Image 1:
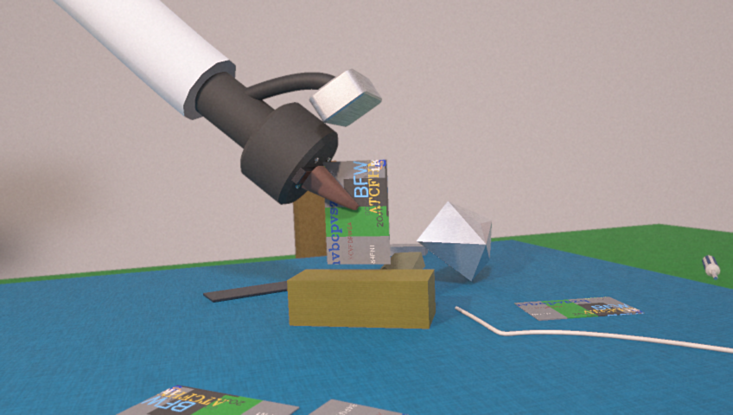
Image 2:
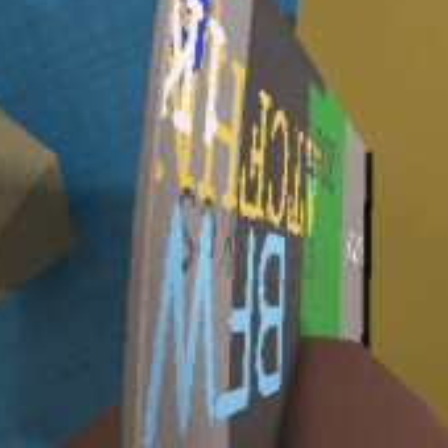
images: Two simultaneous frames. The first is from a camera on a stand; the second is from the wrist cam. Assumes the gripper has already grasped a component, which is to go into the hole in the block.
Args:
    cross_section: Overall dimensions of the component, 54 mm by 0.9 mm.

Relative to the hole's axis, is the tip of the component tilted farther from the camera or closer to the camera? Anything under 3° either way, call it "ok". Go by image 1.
ok
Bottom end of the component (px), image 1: [358, 264]
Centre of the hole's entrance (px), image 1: [359, 271]
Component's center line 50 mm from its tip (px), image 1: [356, 204]
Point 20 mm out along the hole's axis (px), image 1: [358, 248]
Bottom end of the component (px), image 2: [358, 335]
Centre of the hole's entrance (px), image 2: [363, 333]
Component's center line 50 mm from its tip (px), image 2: [289, 366]
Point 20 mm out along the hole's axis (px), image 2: [347, 341]
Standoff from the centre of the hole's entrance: 6.5 mm
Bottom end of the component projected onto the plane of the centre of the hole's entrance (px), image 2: [363, 333]
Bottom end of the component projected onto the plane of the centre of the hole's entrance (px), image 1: [359, 271]
